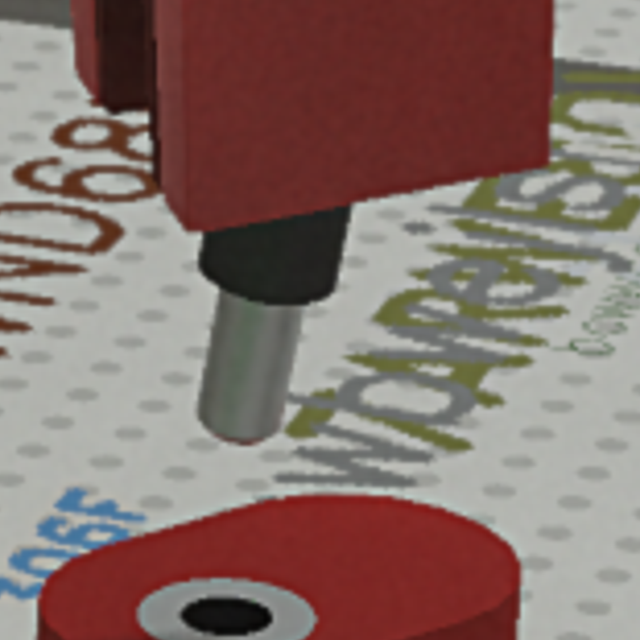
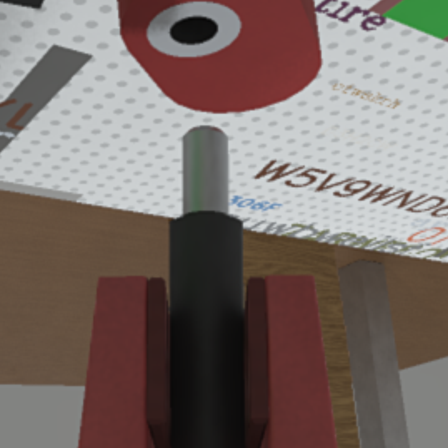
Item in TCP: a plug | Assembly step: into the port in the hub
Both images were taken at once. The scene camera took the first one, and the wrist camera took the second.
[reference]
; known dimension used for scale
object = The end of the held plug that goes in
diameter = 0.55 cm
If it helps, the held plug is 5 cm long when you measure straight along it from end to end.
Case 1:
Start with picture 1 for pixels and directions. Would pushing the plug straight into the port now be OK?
No. Swing the plug's back end 8 degrees left and 3 degrees away from the camera, pivoting on its tip. Then slide it straight in.

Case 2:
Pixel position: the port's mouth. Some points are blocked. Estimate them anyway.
(226, 616)

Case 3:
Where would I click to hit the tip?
(235, 430)

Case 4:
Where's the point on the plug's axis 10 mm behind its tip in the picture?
(264, 288)

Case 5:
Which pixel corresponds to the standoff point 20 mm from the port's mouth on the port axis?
(237, 325)

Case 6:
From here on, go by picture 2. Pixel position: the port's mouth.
(193, 30)

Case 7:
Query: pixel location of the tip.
(205, 131)

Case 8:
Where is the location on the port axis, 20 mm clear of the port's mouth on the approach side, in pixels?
(211, 187)

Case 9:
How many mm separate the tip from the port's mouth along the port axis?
12.9 mm

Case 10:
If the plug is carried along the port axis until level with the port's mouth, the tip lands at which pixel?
(193, 31)

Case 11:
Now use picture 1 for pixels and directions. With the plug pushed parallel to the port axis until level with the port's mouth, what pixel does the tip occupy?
(228, 616)
